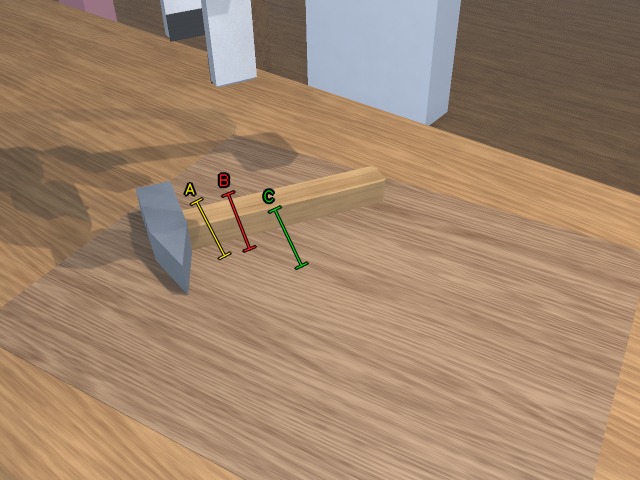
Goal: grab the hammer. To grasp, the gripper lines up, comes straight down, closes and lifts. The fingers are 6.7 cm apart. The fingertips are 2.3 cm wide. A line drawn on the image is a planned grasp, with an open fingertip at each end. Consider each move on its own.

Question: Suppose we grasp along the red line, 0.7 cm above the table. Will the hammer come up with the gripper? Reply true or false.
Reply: true

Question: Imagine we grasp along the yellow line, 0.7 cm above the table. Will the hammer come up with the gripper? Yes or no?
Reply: Yes
